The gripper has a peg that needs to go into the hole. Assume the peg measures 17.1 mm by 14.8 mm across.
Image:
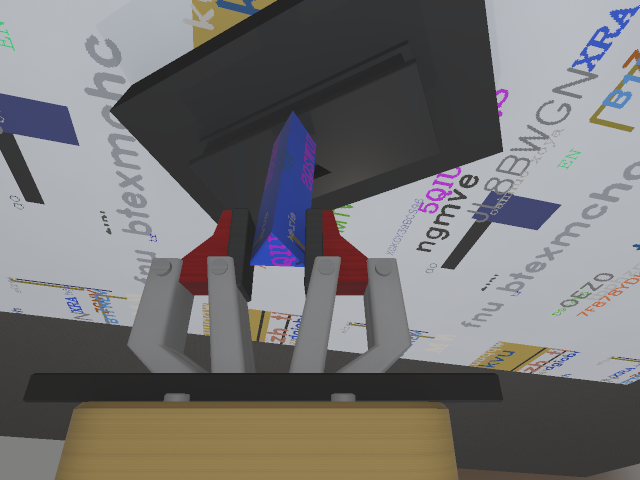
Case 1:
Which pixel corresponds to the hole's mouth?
(307, 170)
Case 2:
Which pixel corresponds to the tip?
(294, 132)
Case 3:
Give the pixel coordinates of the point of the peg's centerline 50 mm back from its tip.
(279, 227)
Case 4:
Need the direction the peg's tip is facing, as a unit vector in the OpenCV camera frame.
[0.04, -0.76, 0.64]
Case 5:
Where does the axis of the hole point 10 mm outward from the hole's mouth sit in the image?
(306, 185)
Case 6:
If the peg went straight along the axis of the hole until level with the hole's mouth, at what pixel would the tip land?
(294, 129)
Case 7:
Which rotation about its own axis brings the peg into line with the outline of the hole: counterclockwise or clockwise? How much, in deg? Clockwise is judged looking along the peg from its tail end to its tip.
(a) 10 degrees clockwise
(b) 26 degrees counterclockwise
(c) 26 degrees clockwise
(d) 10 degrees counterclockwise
b
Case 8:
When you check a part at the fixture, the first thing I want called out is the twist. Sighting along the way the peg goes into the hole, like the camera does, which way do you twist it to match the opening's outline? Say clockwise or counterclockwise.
counterclockwise
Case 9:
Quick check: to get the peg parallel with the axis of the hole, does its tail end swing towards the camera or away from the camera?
Towards
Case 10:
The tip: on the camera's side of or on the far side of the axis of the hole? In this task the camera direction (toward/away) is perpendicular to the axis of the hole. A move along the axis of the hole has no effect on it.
Camera's side
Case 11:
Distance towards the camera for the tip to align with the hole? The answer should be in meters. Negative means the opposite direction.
-0.0190
